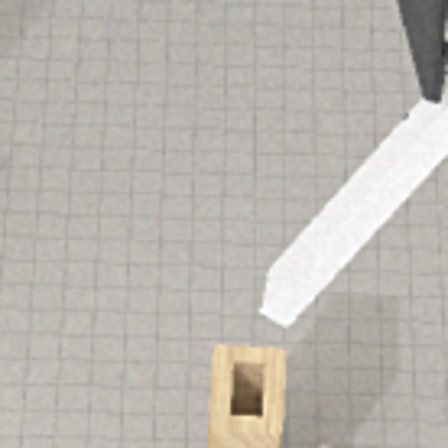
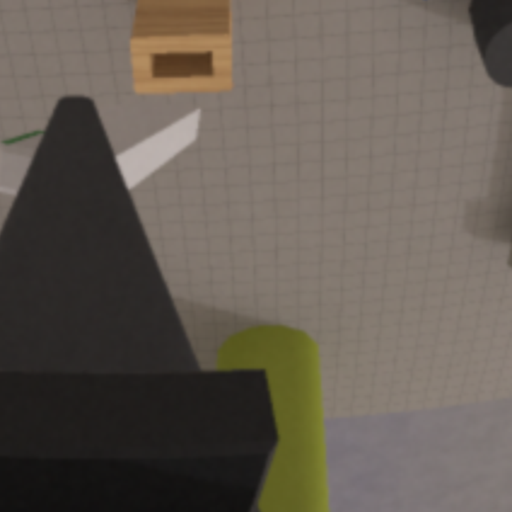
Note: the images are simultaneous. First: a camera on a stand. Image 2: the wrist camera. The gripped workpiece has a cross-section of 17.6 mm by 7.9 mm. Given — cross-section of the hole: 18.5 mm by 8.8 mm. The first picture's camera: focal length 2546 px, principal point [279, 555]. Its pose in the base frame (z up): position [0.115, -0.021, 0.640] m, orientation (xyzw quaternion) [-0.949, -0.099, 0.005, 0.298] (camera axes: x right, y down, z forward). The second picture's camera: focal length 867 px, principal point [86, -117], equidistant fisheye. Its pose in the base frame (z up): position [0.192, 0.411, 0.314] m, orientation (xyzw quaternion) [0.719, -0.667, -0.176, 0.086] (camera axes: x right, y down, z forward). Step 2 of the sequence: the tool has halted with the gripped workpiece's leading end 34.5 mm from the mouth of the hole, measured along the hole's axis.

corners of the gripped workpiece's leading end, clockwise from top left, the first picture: [269, 277], [287, 287], [281, 325], [263, 314]
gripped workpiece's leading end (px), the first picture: [275, 301]

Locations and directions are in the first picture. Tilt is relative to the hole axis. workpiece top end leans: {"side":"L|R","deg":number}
{"side":"R","deg":30}

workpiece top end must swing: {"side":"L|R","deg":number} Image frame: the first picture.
{"side":"L","deg":30}

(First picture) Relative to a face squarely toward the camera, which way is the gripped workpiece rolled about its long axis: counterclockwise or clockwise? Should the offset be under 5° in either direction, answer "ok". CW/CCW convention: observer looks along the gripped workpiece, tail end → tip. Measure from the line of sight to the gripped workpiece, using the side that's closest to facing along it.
counterclockwise
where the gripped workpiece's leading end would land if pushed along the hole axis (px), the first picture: [269, 383]
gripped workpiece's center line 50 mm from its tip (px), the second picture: [118, 142]

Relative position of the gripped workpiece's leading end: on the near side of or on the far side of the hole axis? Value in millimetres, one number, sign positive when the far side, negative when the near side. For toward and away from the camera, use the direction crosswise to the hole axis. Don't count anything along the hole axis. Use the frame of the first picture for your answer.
2.5
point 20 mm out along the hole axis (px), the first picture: [250, 342]
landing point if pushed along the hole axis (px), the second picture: [172, 48]

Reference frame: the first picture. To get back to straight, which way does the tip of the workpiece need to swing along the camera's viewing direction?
Away from the camera

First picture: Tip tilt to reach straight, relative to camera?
8° away from the camera.
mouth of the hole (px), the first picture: [247, 388]

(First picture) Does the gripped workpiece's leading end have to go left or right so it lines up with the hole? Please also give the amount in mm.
left, 5.7 mm

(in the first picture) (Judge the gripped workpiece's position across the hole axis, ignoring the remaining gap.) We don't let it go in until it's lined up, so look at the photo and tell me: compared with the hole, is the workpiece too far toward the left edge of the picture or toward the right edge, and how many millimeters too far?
Toward the right edge, 5.7 mm
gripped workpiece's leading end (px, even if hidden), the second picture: [165, 118]
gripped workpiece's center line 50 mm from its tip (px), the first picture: [386, 178]
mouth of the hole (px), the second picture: [181, 64]

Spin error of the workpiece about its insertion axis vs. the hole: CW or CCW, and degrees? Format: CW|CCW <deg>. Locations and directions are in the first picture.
CW 7

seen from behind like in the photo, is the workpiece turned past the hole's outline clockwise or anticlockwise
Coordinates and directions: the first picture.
clockwise
